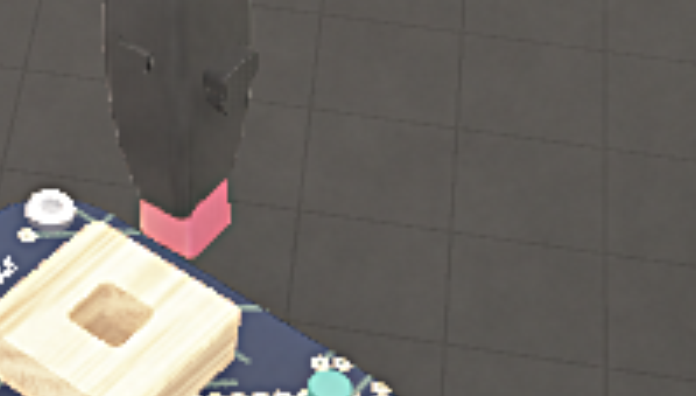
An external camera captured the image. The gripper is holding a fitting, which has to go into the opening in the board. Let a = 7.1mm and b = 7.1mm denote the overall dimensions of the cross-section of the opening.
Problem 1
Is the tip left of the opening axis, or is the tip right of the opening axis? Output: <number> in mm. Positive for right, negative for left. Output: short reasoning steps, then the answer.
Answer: Tip at (185, 227), opening at (111, 313)
Gap along the axis ≈ 11.1 mm
Pushed straight in, it lands at (176, 301)
Its miss has a component of 63.7 px right
Scale that way ≈ 9.61 px/mm
Offset = 63.7 / 9.61 = 6.6 mm
Final answer: 6.6
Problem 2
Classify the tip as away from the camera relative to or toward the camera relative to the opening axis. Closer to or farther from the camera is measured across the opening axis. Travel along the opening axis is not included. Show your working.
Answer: Tip at (185, 227), opening at (111, 313)
Gap along the axis ≈ 11.1 mm
Pushed straight in, it lands at (176, 301)
Its miss has a component of 19.7 px away from the camera
Scale that way ≈ 7.06 px/mm
Offset = 19.7 / 7.06 = 2.8 mm
Final answer: Away
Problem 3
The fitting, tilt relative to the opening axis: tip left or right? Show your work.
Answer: Tip at (185, 227)
30 mm back along its center line: (177, 9)
If it were straight, that would be at (212, 7)
The difference has a component of 34.2 px left
At about 10.65 px/mm, that's 34.2 / 10.65 = 3.2 mm
Its tail end leans asin(3.2 / 30) = 6° that way, so its tip points right
Final answer: Right
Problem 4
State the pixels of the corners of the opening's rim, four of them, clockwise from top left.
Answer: (63, 314), (105, 278), (158, 311), (116, 349)
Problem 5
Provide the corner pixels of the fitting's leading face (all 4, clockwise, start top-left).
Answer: (138, 232), (179, 194), (232, 222), (191, 262)
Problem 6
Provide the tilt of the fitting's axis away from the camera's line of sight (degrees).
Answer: 43°
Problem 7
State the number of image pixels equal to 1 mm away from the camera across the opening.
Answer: 7.1
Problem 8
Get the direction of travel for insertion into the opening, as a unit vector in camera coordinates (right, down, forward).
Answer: [0.00, 0.73, 0.69]
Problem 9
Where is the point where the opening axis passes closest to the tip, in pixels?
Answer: (118, 239)
